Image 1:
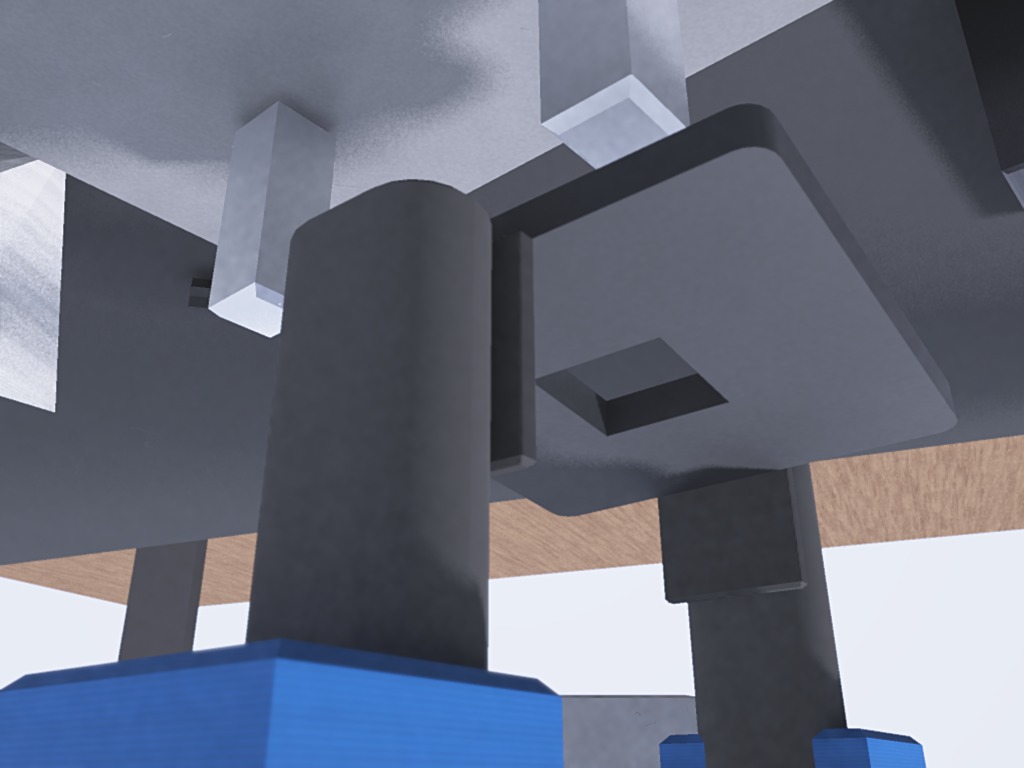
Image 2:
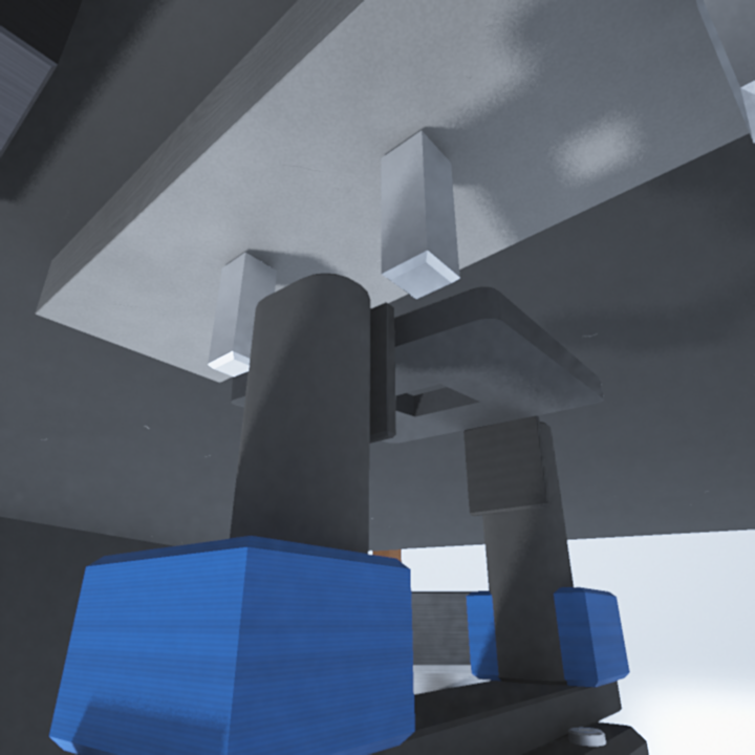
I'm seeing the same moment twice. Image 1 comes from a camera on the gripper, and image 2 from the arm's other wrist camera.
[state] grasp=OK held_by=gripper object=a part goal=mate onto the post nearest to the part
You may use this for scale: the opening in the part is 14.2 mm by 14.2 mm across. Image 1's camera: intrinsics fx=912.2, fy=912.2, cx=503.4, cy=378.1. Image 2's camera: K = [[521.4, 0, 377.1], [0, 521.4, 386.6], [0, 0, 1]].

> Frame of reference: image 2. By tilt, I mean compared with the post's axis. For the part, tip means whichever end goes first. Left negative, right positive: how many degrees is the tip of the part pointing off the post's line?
-2°
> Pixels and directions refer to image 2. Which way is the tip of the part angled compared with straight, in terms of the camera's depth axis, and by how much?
Toward the camera, 6°
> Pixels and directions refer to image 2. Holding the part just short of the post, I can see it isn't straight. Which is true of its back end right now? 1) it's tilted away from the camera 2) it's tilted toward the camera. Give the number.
1
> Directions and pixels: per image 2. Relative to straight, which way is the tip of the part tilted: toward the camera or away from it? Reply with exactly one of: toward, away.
toward
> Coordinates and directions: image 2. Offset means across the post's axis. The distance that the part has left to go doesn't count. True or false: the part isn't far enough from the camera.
True
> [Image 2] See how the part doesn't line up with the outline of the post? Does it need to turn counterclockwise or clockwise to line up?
counterclockwise
